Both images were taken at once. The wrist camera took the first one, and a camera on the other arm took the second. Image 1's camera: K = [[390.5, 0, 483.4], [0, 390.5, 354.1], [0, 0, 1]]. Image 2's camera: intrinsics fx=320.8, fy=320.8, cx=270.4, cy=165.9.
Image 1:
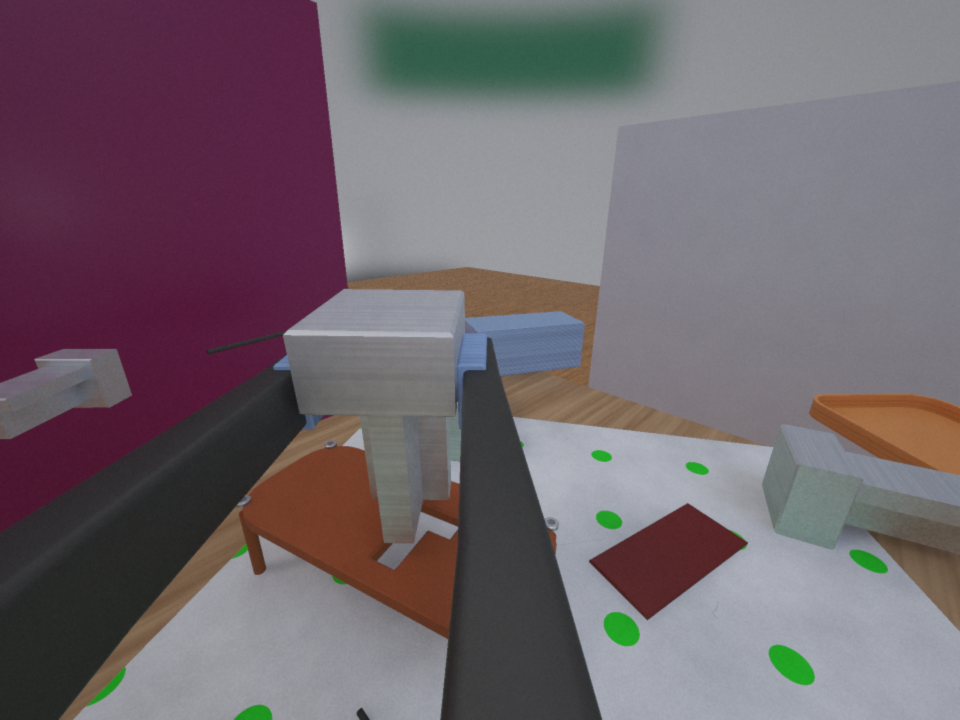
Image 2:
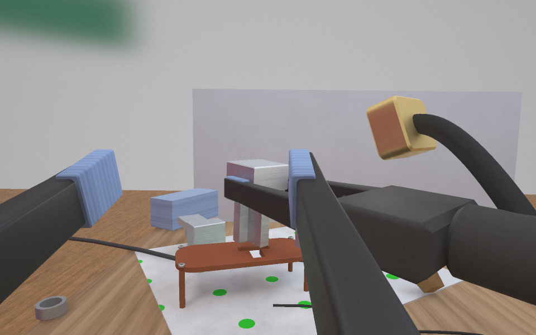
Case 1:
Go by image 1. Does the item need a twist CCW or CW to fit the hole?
It needs a 26° twist CW.
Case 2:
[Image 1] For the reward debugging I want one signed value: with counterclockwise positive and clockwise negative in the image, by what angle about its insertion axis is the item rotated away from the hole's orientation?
26°
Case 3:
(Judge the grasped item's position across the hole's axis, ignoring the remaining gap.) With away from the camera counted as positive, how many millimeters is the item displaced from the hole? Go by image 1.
1 mm
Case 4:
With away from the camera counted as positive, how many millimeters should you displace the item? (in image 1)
-1 mm
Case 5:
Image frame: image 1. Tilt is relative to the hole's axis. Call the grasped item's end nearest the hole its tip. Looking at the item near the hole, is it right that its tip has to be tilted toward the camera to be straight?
Yes
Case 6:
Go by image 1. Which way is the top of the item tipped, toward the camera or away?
toward
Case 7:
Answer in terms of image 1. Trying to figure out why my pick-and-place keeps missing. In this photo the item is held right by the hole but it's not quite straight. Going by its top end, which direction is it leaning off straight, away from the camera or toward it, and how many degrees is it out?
Toward the camera, 3°
